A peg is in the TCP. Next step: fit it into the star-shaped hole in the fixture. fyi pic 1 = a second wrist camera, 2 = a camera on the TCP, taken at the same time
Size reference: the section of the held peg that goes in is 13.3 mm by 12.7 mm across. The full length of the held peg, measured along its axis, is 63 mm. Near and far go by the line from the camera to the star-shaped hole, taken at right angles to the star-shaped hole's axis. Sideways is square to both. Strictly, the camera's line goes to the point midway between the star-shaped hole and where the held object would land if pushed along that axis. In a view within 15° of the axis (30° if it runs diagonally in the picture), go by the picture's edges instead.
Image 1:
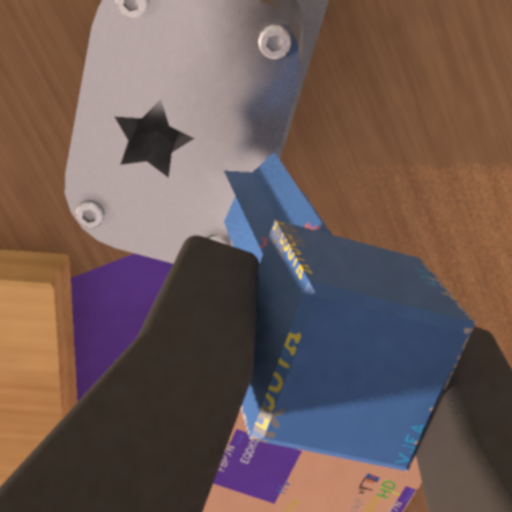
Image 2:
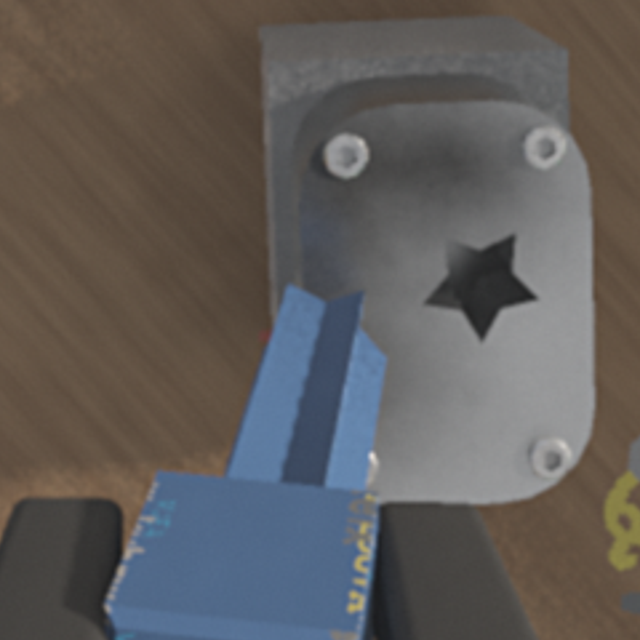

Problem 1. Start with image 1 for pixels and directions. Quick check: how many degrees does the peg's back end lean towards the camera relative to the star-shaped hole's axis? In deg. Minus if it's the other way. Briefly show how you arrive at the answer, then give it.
Tip at (259, 193)
50 mm back along its center line: (332, 329)
If it were straight, that would be at (236, 370)
The difference has a component of 57.7 px nearer to the camera
At about 7.64 px/mm, that's 57.7 / 7.64 = 7.6 mm
Its back end leans asin(7.6 / 50) = 9° that way, so its tip points further from the camera
So: 9
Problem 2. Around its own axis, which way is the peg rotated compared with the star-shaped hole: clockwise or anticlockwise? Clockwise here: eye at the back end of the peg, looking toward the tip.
clockwise
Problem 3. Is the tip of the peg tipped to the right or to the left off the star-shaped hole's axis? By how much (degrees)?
left, 10°
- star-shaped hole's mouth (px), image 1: (151, 139)
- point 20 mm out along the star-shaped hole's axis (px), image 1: (132, 187)
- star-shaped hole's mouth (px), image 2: (480, 283)
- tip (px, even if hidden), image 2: (325, 332)
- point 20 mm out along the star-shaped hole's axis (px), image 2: (511, 336)
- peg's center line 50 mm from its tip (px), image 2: (255, 619)
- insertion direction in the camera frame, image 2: [-0.01, -0.11, 0.99]
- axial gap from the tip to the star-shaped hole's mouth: 12.4 mm
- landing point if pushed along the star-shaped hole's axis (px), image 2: (318, 299)
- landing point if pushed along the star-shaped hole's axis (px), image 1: (262, 163)
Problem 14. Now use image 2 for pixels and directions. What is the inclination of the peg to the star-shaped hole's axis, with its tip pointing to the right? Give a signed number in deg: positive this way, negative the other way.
13
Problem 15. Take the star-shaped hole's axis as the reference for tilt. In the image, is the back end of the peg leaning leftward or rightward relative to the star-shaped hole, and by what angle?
Leftward, 13°
